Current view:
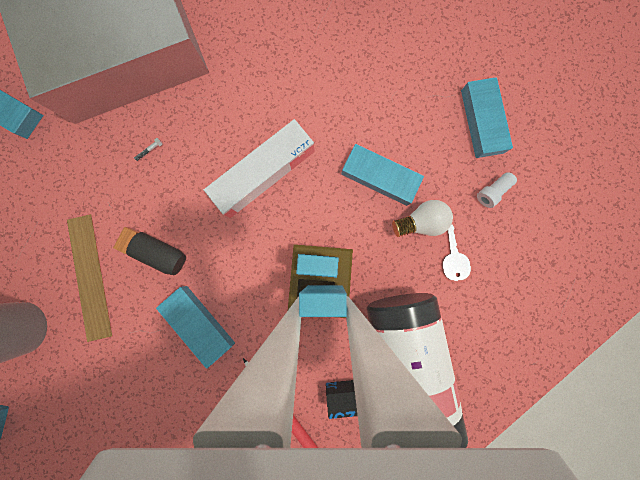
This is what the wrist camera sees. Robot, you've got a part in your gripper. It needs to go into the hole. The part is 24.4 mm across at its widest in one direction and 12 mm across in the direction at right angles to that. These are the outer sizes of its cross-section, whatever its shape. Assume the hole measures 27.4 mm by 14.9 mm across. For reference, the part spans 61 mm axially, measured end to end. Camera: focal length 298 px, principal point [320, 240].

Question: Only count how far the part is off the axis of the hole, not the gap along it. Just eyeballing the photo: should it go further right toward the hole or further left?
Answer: It should go further left.
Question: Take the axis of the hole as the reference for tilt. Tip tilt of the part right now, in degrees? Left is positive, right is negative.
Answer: -2.4°
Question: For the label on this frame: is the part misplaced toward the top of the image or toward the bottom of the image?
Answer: Bottom
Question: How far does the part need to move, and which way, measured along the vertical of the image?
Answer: 2 mm toward the top
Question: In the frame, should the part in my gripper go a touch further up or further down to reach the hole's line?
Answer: up
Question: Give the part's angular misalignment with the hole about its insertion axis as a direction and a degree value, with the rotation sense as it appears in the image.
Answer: anticlockwise 4.7 deg
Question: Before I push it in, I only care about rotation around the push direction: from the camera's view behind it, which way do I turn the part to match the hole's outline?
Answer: Clockwise
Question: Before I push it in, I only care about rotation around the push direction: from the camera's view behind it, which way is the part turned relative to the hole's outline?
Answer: Counterclockwise
